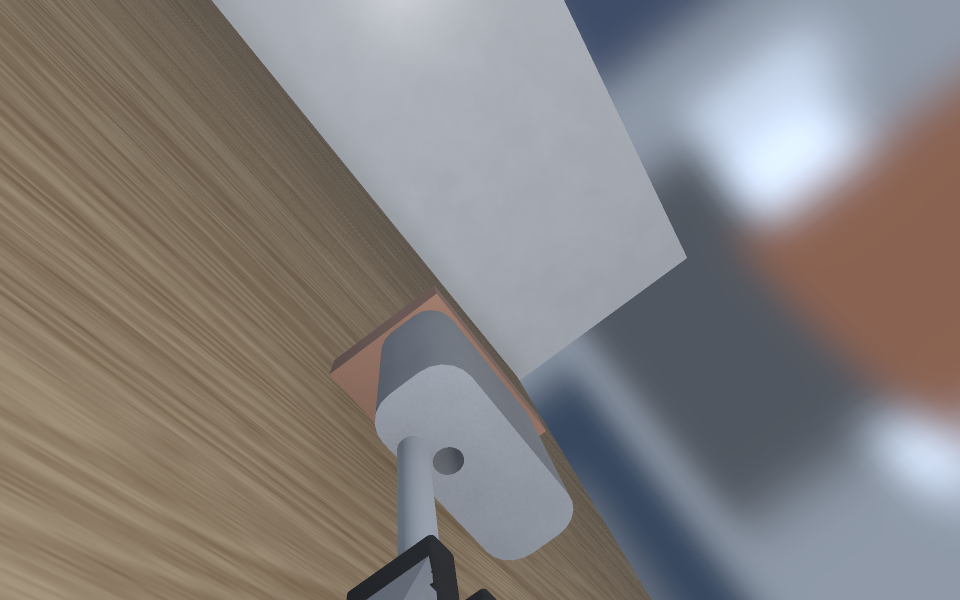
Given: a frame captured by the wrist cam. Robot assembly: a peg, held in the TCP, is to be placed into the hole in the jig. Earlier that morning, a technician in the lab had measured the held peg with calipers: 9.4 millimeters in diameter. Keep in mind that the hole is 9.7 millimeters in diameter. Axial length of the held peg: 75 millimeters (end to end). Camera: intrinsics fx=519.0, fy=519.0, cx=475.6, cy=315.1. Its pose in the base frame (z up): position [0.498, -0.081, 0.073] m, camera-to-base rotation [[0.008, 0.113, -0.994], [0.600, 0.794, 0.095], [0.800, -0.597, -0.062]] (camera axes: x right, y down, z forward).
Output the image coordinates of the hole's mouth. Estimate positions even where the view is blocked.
(448, 461)
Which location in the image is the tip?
(412, 449)
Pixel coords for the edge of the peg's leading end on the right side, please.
(428, 447)
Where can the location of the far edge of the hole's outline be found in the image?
(449, 474)
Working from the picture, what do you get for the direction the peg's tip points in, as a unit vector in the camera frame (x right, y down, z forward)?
[-0.15, -0.29, 0.95]
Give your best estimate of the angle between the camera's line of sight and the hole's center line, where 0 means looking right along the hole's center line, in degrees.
33
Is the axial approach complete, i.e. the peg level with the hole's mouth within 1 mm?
yes
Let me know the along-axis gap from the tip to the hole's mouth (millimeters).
0.2
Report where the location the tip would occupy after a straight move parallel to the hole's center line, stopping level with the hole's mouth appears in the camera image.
(412, 449)
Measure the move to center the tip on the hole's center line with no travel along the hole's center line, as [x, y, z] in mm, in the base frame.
[-2.3, 10.0, 5.7]
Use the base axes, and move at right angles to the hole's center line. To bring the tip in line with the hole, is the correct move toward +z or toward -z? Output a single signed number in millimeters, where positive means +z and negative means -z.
5.7
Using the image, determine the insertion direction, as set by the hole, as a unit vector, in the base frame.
[-0.97, -0.22, 0.00]
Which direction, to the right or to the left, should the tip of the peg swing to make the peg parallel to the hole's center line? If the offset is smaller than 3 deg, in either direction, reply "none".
none
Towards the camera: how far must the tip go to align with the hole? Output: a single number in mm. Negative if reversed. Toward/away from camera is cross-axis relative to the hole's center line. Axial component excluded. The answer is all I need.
-5.7
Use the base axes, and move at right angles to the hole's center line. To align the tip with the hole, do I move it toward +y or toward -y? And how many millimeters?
10.0 mm +y
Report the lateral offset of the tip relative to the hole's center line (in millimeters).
11.8
